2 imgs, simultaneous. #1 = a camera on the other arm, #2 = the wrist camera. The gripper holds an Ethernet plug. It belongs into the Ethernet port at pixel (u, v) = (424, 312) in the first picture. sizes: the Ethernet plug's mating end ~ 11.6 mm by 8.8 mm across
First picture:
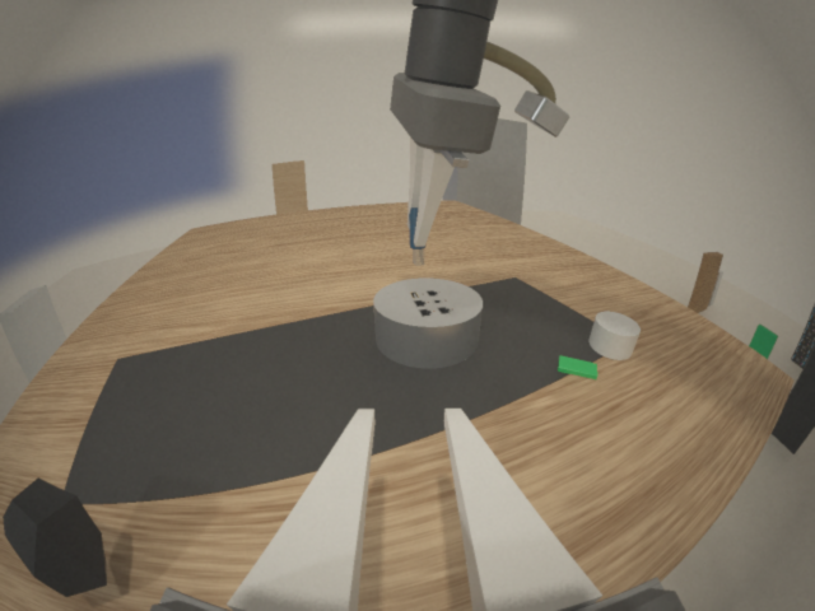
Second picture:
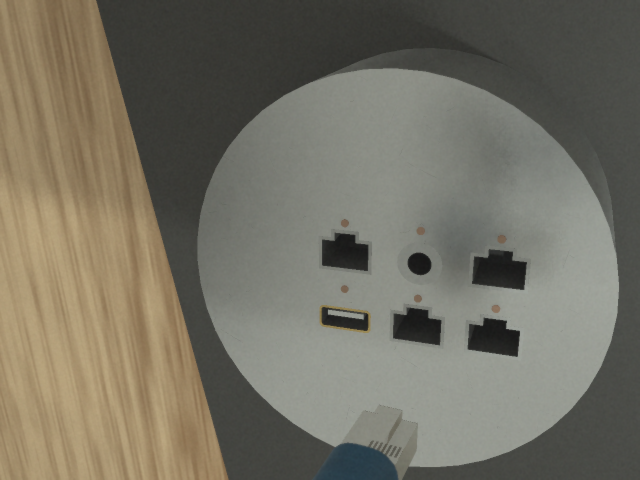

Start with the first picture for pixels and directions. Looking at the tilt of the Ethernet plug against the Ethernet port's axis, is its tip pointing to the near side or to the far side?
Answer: Near side
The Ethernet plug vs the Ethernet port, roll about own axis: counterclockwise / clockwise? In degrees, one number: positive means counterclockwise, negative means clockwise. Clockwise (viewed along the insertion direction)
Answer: 0
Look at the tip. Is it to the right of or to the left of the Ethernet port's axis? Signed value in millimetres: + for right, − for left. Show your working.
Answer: Tip at [418, 264], Ethernet port at [424, 312]
Gap along the axis ≈ 40.5 mm
Pushed straight in, it lands at [417, 305]
Its miss has a component of 7.2 px left
Scale that way ≈ 1.09 px/mm
Offset = 7.2 / 1.09 = 6.6 mm
So: -6.6
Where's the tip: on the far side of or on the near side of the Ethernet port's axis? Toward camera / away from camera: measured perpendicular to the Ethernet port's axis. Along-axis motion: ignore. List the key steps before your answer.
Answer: The first picture: tip at [418, 264], Ethernet port at [424, 312]
The second picture: tip at [390, 429], Ethernet port at [493, 340]
Let g be the gap along the axis, d the offset away from the first picture's camera, and s the offset to the right in the first picture
s ≈ -6.6 mm
In the first picture it looks 42.6 mm out along the axis: 0.88 g + 0.47 d + 0.01 s = 42.6
In the second picture it looks -15.4 mm across the axis (right is positive): -0.99 d + 0.13 s = -15.4
Solving: g = 40.6 mm, d = 14.7 mm
So: Far side
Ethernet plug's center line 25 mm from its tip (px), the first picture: [417, 236]
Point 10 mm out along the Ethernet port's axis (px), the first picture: [424, 302]
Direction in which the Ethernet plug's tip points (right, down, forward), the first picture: [0.03, 0.93, 0.38]
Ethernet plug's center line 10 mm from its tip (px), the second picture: [373, 458]
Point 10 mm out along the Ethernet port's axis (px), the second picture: [488, 359]
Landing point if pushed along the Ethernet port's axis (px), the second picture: [428, 339]
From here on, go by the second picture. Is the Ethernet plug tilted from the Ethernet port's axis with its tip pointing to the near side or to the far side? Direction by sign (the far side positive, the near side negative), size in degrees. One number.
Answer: -1
